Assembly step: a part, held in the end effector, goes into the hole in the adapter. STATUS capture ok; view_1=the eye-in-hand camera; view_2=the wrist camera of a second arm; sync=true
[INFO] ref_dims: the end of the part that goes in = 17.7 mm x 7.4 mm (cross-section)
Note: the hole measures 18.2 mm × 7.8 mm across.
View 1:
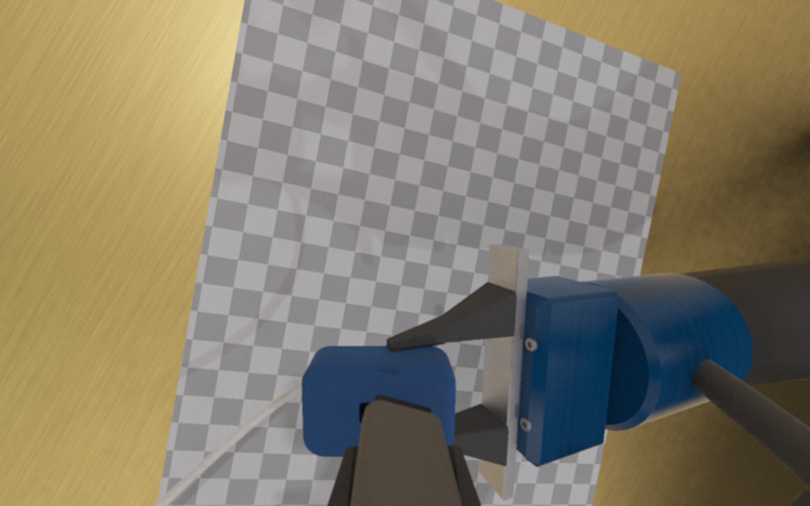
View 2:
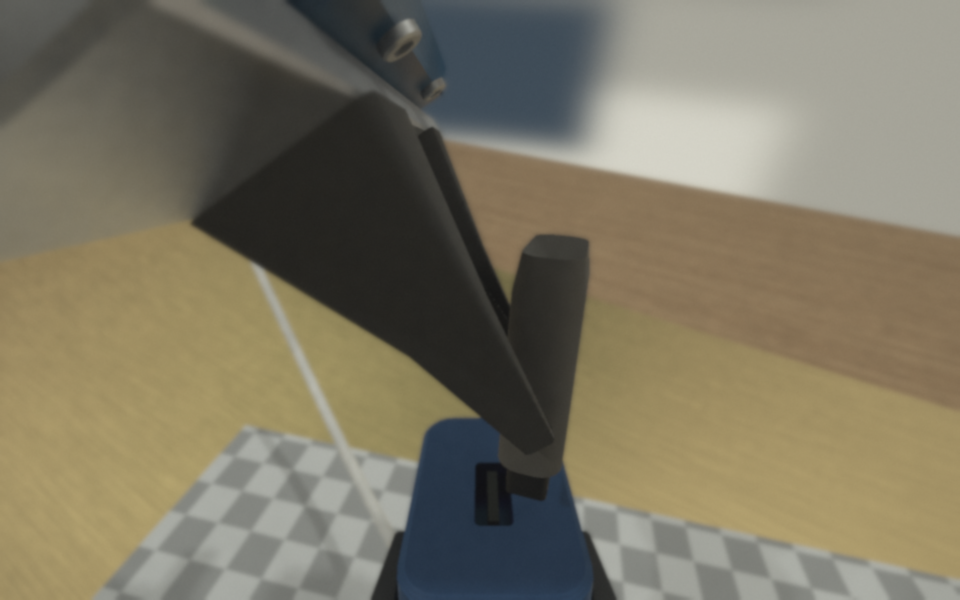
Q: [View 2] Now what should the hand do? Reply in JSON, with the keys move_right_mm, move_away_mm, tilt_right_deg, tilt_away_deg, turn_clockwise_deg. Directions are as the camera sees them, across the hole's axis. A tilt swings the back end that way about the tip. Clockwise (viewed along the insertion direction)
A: {"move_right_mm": -8.0, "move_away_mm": 4.3, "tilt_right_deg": -3, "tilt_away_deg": 1, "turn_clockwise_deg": -16}
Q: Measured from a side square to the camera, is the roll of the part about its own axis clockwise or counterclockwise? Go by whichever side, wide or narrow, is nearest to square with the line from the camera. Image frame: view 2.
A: Clockwise
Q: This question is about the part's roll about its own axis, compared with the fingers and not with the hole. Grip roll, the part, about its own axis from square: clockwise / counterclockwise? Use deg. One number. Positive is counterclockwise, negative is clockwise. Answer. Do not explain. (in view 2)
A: -16
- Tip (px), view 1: [401, 411]
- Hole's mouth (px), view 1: [385, 413]
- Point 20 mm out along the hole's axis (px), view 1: [383, 454]
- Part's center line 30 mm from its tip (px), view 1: [405, 482]
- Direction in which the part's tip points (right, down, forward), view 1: [-0.04, -0.09, 0.99]
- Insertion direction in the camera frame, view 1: [-0.02, -0.14, 0.99]
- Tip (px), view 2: [532, 464]
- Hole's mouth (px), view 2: [492, 491]
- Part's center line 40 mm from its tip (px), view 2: [555, 268]
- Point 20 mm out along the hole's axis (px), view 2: [493, 411]
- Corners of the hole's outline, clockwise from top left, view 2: [475, 462], [508, 462], [514, 526], [474, 526]
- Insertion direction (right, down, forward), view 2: [0.00, 0.95, 0.32]
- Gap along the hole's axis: 11.1 mm
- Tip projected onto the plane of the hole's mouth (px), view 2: [530, 509]
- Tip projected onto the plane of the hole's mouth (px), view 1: [400, 392]
